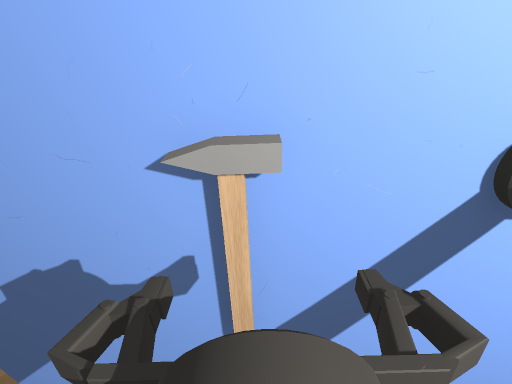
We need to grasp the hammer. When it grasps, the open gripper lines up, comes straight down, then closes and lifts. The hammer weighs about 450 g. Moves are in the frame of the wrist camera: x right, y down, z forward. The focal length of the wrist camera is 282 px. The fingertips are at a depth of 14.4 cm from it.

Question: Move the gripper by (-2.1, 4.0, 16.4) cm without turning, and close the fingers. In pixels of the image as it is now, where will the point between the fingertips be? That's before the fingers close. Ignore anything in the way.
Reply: (239, 271)

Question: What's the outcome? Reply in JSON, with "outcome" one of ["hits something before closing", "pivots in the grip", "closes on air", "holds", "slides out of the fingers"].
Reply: {"outcome": "pivots in the grip"}
